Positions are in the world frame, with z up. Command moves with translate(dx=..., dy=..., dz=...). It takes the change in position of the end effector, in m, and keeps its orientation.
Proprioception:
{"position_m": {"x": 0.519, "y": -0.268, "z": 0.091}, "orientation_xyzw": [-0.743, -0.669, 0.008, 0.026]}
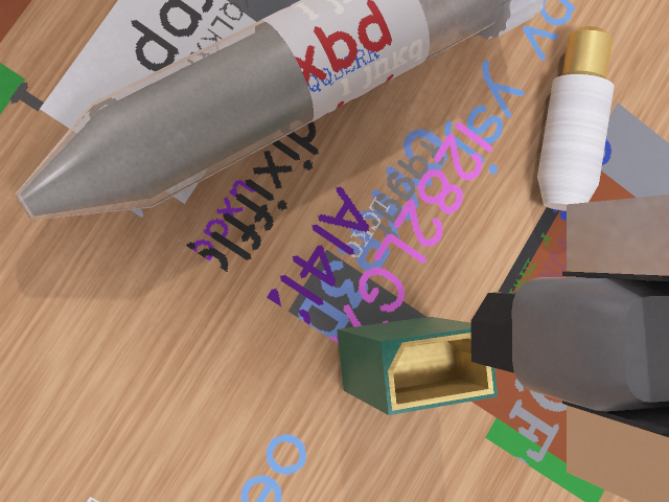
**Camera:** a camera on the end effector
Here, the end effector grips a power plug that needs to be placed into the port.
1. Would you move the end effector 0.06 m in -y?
translate(dx=0.000, dy=-0.060, dz=0.000)
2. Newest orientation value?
[-0.743, -0.669, 0.008, 0.026]
